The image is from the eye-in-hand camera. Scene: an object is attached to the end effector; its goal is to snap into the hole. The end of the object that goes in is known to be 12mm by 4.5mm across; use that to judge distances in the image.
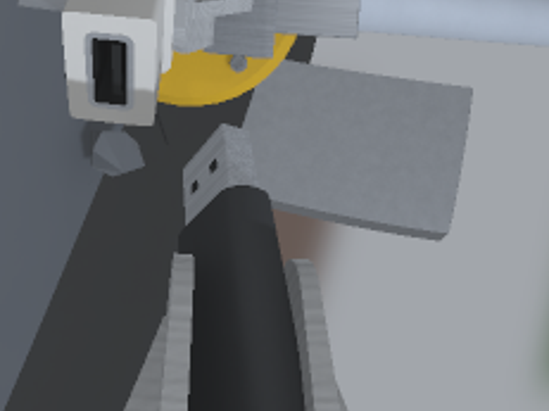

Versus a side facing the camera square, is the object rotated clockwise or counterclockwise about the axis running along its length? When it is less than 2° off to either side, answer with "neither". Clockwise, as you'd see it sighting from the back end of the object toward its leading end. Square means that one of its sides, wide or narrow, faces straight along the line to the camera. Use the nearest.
clockwise
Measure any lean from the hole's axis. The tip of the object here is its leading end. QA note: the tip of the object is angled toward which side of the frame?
Left
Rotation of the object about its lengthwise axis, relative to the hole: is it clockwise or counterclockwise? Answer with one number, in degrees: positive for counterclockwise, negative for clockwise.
-25
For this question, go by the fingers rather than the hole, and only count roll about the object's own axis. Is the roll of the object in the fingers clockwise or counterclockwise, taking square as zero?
clockwise
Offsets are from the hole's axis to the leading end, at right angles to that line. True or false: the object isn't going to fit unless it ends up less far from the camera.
True
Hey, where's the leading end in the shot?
(214, 150)
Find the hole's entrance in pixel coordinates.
(109, 73)
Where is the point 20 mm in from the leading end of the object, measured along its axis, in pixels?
(228, 267)
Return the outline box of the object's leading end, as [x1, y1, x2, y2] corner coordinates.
[181, 121, 248, 176]
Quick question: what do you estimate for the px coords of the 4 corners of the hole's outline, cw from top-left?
(91, 37), (126, 41), (127, 105), (94, 102)
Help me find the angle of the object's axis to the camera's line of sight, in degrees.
50°
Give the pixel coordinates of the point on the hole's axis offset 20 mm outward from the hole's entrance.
(82, 181)
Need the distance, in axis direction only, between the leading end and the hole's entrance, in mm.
4.5 mm
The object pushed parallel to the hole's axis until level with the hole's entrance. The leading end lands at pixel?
(214, 128)
